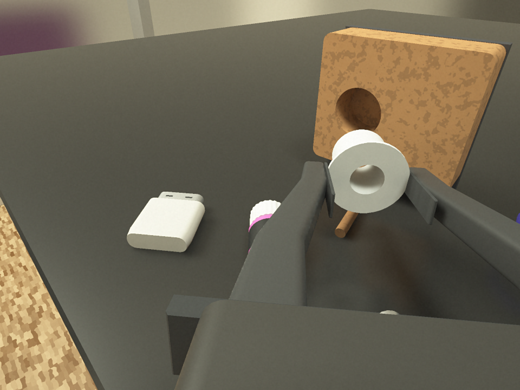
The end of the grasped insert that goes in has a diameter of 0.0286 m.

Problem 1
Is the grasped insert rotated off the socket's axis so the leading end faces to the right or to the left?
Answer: left
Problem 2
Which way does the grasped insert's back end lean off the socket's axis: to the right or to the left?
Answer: right
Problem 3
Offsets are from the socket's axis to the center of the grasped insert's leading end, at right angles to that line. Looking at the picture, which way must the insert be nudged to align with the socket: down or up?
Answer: Up
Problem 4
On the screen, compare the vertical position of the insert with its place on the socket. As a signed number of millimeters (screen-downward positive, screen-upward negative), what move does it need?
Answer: -9.5 mm
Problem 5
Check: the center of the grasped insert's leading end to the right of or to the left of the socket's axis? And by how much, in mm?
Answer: right, 19.3 mm
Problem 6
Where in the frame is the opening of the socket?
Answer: x=357, y=112
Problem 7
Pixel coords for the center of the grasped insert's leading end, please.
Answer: x=358, y=154
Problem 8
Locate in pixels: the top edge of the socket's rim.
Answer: x=361, y=88
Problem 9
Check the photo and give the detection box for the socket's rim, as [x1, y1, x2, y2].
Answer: [335, 87, 381, 136]
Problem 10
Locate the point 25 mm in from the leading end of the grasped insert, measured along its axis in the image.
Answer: x=366, y=177
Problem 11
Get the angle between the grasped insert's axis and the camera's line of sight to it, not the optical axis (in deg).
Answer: 27.1°
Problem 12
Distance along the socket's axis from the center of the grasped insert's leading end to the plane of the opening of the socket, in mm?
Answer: 33.3 mm
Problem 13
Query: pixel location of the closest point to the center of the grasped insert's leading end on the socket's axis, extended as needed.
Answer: x=329, y=129
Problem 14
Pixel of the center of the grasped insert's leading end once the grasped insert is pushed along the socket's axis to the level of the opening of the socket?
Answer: x=383, y=135
